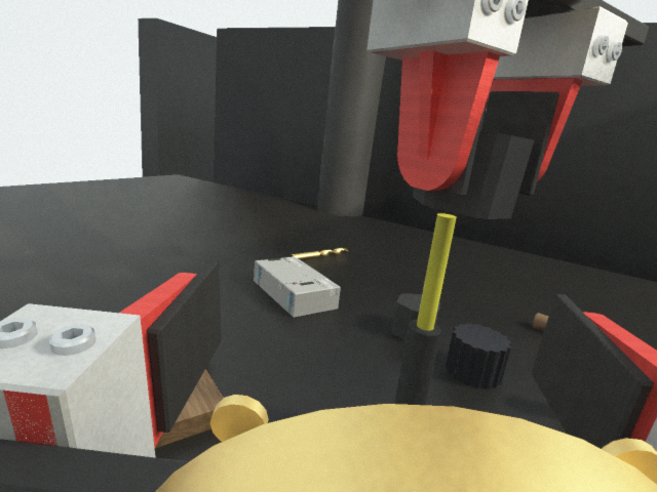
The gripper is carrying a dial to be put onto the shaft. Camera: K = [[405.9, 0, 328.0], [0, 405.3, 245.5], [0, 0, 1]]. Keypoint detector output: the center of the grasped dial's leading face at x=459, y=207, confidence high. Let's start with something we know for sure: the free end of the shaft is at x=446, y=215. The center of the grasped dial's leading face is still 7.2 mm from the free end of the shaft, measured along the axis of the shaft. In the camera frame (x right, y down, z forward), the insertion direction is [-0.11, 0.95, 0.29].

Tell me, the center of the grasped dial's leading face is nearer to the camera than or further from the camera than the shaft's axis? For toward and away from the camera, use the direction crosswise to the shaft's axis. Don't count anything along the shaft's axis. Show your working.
Leading end at x=459, y=207, shaft at x=446, y=215
Gap along the axis ≈ 7.2 mm
Pushed straight on, it lands at x=455, y=229
Its miss has a component of 12.4 px nearer to the camera
Scale that way ≈ 0.58 px/mm
Offset = 12.4 / 0.58 = 21.4 mm
Answer: Nearer
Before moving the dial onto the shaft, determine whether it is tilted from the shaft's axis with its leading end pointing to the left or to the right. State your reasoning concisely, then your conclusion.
Leading end at x=459, y=207
20 mm back along its center line: x=477, y=141
If it were straight, that would be at x=473, y=141
The difference has a component of 3.6 px to the right
At about 3.57 px/mm, that's 3.6 / 3.57 = 1.0 mm
Its rear end leans asin(1.0 / 20) = 3° that way, so its leading end points to the left
Answer: Left
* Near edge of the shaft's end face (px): x=446, y=217
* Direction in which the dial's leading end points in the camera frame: [-0.15, 0.94, 0.30]
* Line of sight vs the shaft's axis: 80°
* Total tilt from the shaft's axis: 3°
